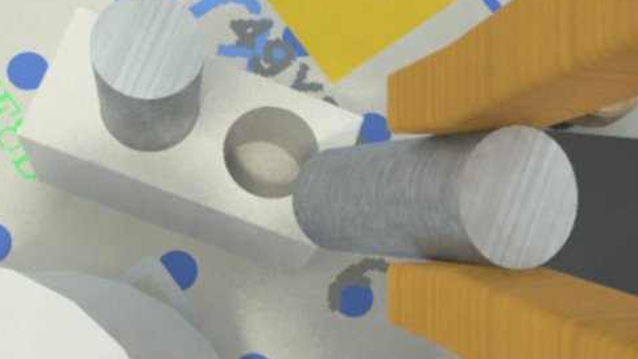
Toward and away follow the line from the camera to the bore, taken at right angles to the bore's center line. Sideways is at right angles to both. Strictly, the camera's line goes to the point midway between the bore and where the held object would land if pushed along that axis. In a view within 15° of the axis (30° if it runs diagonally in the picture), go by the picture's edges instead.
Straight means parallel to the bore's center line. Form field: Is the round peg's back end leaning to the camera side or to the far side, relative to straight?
The back end leans 4° to the camera side.

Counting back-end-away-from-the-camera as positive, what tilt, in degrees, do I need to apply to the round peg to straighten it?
4 degrees

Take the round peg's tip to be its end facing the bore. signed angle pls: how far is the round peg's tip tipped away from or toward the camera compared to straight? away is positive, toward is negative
+4°

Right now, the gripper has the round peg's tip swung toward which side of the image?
Left

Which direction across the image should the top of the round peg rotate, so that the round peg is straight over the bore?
Left

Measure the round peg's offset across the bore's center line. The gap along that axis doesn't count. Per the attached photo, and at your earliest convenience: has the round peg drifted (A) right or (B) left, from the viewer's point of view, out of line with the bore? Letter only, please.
A

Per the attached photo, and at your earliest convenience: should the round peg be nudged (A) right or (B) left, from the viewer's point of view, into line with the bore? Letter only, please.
B

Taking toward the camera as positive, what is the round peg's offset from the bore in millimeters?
6.9 mm

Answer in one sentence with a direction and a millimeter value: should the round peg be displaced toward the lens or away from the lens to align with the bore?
It should be displaced 6.9 mm away from the lens.

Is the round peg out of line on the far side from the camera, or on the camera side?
On the camera side, 6.9 mm.
